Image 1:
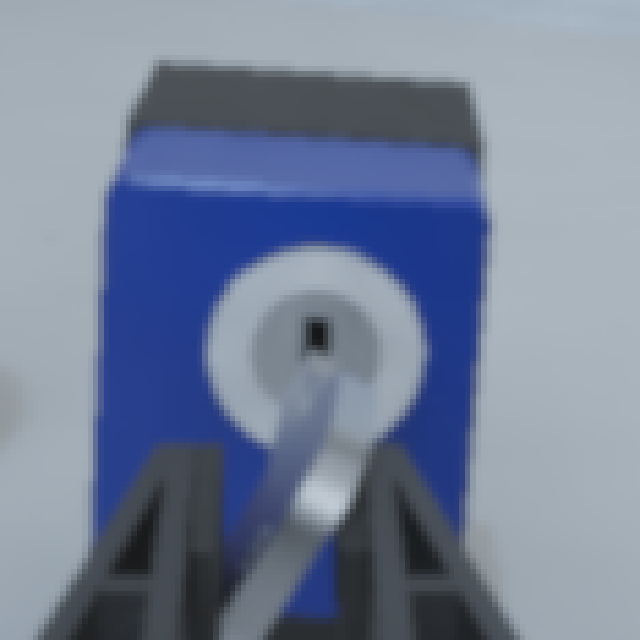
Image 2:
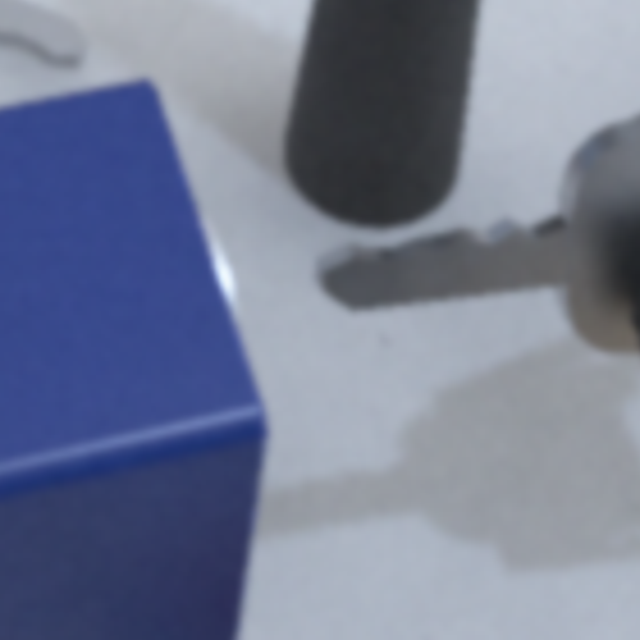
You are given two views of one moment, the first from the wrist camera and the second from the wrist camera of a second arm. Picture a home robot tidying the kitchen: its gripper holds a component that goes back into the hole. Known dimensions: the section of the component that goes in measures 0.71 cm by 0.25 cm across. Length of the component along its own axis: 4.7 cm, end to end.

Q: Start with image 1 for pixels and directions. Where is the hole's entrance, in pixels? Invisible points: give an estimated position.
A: [315, 353]
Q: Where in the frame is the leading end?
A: [316, 365]
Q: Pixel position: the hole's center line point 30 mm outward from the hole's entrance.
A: [309, 448]
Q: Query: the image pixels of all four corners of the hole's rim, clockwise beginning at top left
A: [304, 317], [331, 318], [327, 390], [299, 388]
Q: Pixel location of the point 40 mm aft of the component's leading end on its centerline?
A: [279, 542]
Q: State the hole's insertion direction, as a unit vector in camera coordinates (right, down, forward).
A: [0.01, -0.25, 0.97]
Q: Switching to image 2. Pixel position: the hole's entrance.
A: [211, 310]
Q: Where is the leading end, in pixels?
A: [318, 275]
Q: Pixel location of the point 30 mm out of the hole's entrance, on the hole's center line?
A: [515, 244]
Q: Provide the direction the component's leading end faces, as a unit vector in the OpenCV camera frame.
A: [-0.96, 0.05, -0.27]
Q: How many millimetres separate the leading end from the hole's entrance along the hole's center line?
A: 10 mm
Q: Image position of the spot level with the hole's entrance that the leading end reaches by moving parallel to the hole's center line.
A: [212, 297]
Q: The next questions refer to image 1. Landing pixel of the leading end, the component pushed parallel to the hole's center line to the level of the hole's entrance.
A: [317, 336]
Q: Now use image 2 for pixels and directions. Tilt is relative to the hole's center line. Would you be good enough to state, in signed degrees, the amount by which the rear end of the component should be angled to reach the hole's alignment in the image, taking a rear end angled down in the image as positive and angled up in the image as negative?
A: -5°
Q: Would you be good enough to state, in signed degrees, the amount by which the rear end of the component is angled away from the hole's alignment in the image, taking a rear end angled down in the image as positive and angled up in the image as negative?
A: +5°
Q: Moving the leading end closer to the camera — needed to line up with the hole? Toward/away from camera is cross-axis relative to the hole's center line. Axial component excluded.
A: No
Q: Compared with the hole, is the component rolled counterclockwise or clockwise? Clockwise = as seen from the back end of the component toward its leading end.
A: Clockwise
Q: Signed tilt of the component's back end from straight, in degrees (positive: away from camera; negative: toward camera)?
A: +2°
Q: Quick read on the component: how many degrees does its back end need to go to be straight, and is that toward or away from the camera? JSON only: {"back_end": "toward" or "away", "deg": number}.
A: {"back_end": "toward", "deg": 2}
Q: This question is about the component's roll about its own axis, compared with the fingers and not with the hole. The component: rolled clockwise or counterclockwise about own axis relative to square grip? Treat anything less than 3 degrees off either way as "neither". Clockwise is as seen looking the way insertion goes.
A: Clockwise
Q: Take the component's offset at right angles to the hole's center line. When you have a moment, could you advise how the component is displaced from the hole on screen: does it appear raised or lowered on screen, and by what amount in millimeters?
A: Raised, 1 mm
